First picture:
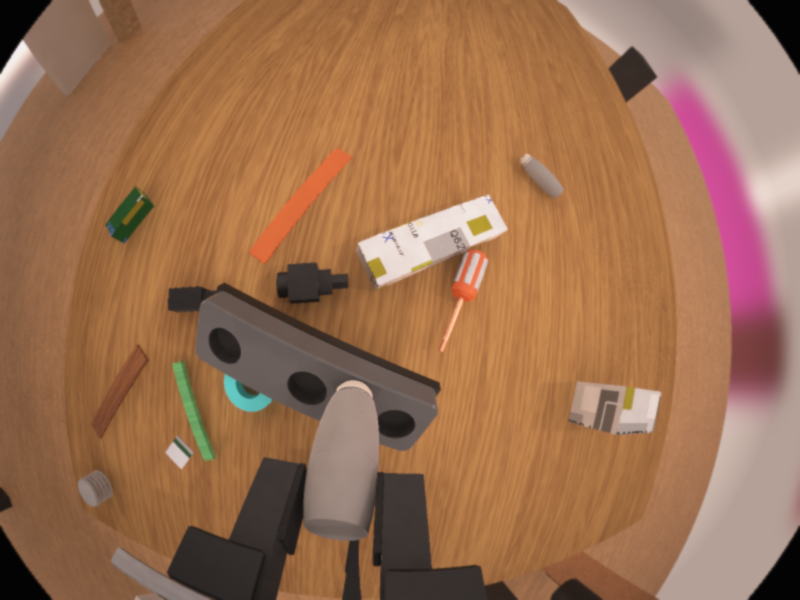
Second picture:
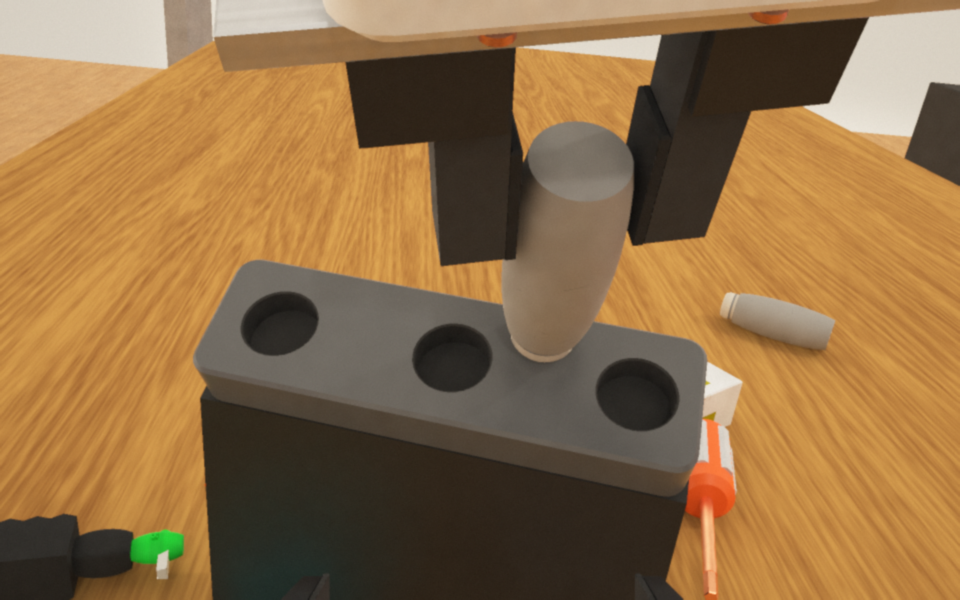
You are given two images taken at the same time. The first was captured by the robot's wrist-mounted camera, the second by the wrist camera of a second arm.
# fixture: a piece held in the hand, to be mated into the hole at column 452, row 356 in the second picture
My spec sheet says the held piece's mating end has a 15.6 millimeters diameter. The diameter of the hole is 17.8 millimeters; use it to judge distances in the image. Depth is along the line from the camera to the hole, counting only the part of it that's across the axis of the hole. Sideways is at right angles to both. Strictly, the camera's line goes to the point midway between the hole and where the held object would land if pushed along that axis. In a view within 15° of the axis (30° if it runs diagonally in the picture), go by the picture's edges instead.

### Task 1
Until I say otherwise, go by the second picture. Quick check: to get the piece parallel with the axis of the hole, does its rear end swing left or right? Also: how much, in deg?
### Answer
left, 3°
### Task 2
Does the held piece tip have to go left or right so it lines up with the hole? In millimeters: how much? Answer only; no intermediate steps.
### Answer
left, 21.0 mm
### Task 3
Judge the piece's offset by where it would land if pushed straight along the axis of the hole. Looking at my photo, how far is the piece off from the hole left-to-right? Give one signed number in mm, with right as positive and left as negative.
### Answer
+21.0 mm
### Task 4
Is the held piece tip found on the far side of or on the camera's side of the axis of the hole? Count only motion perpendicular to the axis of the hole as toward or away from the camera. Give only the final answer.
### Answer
far side
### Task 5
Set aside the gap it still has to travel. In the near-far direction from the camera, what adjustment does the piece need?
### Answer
Move it nearer the camera.
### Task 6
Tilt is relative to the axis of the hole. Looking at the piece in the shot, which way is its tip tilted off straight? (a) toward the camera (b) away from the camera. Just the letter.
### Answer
b
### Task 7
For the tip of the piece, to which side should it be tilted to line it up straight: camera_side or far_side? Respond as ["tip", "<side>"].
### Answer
["tip", "camera_side"]
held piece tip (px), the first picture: [354, 392]
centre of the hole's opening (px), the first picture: [306, 389]
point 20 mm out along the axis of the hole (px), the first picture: [292, 418]
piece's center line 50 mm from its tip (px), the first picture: [339, 498]
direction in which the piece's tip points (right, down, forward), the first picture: [-0.03, -0.39, 0.92]
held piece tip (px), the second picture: [542, 336]
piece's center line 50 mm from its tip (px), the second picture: [571, 201]
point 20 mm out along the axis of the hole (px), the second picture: [447, 307]
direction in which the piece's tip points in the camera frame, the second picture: [-0.04, 0.52, 0.85]
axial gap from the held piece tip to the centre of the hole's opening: 0.7 mm
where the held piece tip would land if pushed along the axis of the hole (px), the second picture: [542, 338]
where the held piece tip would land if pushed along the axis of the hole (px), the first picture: [354, 391]
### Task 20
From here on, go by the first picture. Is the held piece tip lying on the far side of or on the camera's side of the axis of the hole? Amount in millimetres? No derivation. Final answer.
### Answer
camera's side, 8.6 mm
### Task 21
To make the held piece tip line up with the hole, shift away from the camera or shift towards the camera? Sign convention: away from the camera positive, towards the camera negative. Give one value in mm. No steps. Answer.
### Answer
+8.6
